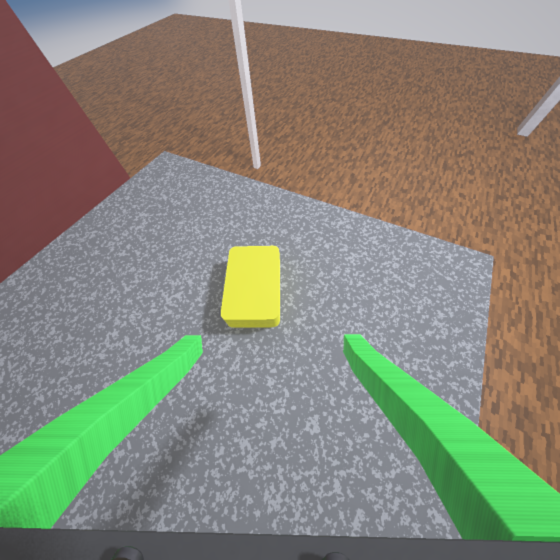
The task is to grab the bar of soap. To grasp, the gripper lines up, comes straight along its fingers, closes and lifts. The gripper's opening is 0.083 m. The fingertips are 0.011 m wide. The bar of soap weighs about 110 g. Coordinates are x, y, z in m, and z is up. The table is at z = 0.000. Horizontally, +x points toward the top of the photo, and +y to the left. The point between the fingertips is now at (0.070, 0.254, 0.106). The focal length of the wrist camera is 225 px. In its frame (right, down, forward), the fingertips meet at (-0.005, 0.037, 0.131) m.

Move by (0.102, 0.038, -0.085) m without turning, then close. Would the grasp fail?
No

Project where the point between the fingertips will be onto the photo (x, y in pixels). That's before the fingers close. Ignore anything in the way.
(245, 271)

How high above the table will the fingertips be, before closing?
0.021 m

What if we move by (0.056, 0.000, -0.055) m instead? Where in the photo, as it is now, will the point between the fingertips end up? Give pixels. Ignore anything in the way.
(277, 296)

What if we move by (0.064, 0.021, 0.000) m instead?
(244, 254)

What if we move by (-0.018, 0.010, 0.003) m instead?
(252, 377)

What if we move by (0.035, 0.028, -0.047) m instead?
(243, 314)
